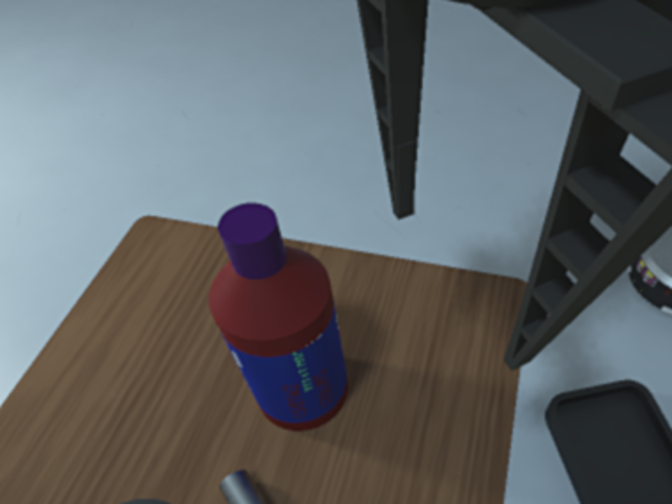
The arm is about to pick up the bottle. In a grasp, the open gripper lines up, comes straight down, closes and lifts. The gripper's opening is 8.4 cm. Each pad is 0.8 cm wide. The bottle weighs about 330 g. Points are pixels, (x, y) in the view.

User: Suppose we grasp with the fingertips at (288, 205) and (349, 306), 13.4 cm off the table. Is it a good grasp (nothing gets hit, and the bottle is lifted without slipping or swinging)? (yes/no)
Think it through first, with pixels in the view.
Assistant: Way in: clear.
Between the pads: nothing. They close 0.8 cm to the side of it.
Answer: no
